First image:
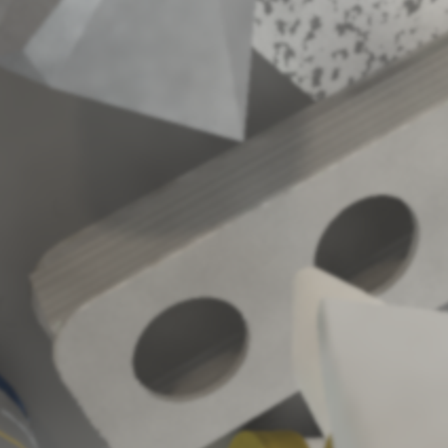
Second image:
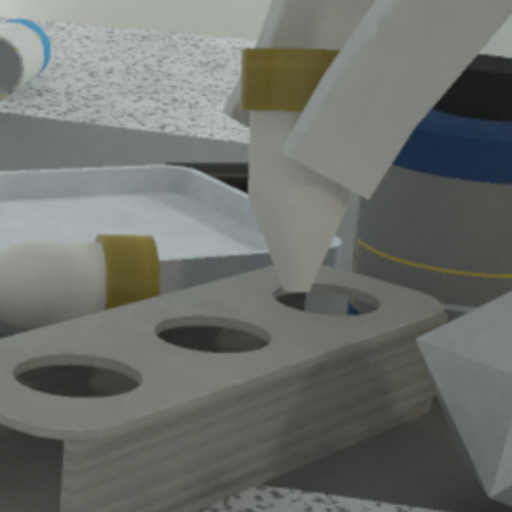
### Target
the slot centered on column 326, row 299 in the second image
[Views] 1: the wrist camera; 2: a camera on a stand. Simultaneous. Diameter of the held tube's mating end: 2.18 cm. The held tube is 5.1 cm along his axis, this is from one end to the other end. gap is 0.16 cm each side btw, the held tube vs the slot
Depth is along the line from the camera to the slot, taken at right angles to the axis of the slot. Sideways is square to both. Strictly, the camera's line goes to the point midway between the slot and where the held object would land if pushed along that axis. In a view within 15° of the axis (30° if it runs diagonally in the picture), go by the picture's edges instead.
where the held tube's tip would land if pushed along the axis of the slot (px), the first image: [286, 257]
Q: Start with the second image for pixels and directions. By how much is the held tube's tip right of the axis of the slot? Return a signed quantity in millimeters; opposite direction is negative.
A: -6.8
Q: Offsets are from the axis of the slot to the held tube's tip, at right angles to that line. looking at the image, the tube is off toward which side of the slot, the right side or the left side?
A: the left side
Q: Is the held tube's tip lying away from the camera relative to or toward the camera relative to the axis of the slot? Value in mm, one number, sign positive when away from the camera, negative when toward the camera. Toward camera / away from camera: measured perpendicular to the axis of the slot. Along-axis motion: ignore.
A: -25.7
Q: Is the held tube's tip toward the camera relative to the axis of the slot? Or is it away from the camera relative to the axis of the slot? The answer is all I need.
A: toward
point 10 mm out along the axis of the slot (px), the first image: [210, 379]
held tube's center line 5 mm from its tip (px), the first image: [316, 295]
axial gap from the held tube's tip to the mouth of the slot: 8.8 mm
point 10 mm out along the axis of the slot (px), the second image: [331, 257]
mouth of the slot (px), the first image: [192, 351]
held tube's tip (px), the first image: [306, 278]
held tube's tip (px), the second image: [296, 290]
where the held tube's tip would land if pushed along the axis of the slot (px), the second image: [293, 329]
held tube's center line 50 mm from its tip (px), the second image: [303, 55]
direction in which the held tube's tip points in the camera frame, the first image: [-0.35, -0.66, 0.66]
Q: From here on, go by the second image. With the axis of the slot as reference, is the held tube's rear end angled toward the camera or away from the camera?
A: away
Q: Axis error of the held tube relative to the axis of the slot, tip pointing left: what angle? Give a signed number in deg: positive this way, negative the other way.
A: -4
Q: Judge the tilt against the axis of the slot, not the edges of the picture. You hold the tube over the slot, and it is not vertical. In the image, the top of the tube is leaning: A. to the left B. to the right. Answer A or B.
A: A
